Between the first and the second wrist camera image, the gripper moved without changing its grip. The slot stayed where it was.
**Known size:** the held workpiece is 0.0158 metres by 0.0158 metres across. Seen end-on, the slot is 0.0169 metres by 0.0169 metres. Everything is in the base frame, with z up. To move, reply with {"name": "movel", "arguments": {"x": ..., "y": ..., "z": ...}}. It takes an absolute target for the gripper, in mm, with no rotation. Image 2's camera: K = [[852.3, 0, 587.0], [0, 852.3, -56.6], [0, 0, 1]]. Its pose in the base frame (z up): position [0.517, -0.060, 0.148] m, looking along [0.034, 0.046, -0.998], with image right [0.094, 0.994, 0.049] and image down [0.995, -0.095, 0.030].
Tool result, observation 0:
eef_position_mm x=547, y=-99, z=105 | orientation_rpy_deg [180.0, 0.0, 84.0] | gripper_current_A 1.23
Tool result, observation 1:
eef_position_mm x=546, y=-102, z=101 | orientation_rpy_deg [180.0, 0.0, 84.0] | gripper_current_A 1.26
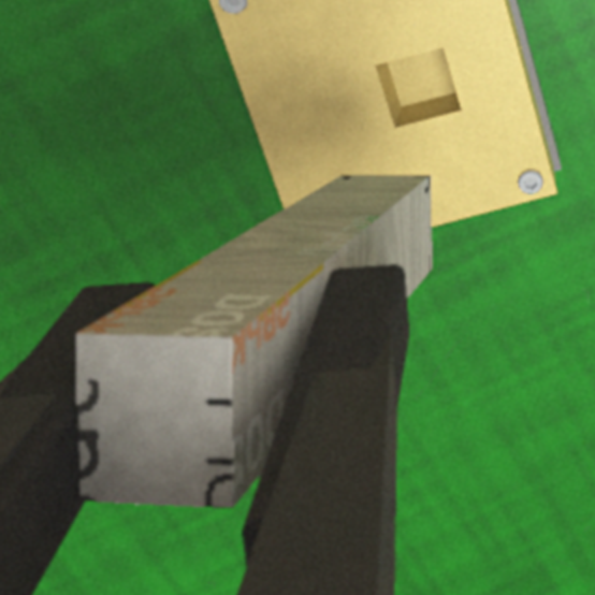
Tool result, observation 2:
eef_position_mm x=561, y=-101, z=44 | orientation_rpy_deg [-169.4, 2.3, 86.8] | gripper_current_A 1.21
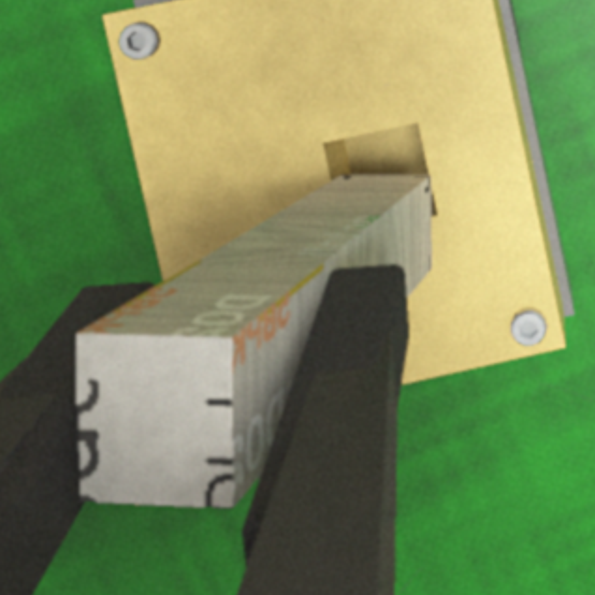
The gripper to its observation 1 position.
{"name": "movel", "arguments": {"x": 546, "y": -102, "z": 101}}
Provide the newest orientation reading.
[-169.4, 2.3, 86.8]
